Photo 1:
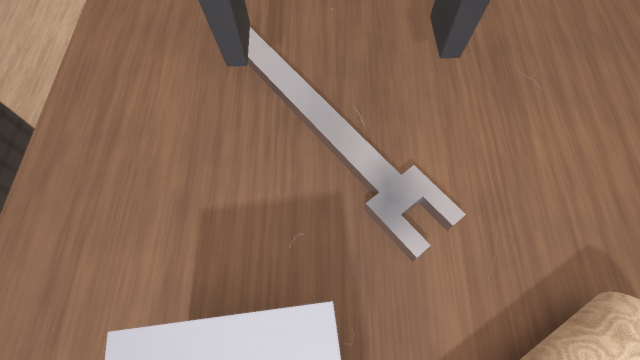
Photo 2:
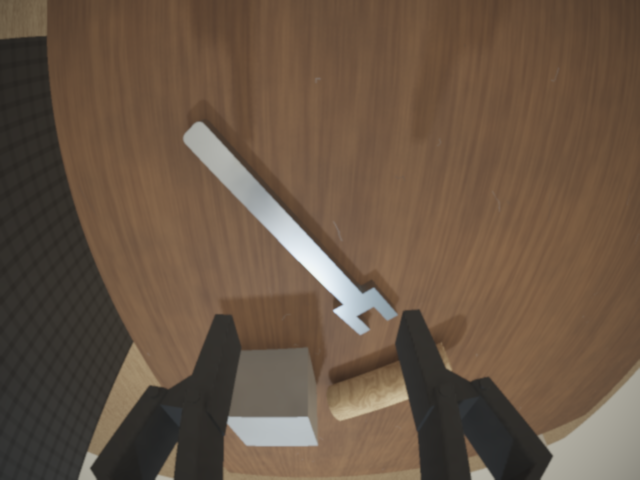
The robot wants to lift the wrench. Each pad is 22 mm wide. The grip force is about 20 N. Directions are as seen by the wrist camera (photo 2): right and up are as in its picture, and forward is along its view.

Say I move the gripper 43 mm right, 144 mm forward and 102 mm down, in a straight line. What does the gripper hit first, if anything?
The plastic cube

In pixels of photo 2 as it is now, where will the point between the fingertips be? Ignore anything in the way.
[363, 385]

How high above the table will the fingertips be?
-3 mm

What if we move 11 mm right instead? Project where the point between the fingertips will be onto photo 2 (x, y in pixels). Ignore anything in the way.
[344, 332]

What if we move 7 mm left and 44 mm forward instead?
[305, 308]

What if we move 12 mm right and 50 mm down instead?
[342, 427]

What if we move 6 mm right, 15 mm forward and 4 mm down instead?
[331, 330]
